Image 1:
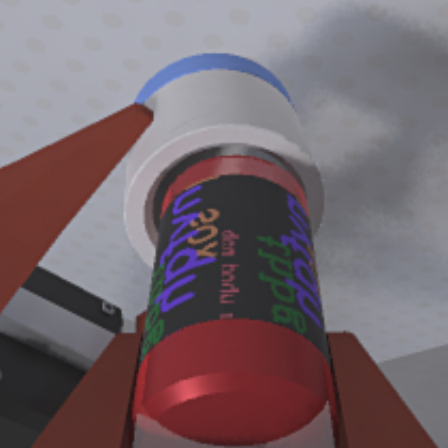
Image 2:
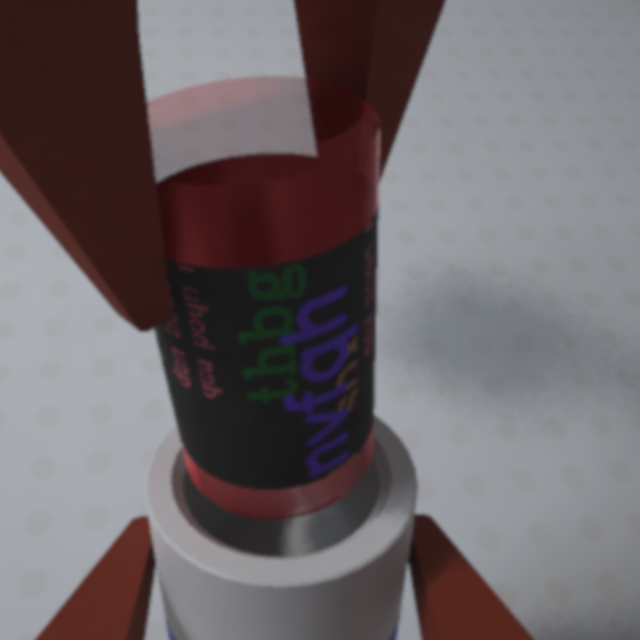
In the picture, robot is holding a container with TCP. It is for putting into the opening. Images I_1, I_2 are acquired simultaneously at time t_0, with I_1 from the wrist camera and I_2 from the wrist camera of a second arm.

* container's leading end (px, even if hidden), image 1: [235, 210]
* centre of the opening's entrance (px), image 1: [226, 213]
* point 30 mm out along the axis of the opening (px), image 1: [241, 299]
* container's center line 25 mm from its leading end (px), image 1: [235, 284]
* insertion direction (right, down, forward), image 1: [-0.14, -0.49, 0.86]
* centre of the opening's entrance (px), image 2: [281, 468]
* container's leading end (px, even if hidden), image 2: [279, 447]
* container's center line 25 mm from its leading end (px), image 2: [268, 343]
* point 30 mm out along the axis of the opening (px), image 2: [279, 330]
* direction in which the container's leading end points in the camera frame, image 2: [0.07, 0.80, 0.60]
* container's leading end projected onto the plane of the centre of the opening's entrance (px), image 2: [279, 456]
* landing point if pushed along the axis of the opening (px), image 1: [234, 204]
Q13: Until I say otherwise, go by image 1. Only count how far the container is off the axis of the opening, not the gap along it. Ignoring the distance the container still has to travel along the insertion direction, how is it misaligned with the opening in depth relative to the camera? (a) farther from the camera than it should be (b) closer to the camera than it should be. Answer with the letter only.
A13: b
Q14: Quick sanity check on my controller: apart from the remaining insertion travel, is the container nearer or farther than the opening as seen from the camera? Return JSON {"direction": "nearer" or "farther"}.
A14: {"direction": "nearer"}
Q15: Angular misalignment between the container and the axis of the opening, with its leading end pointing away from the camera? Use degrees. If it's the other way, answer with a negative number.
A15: -1
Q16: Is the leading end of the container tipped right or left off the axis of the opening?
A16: right
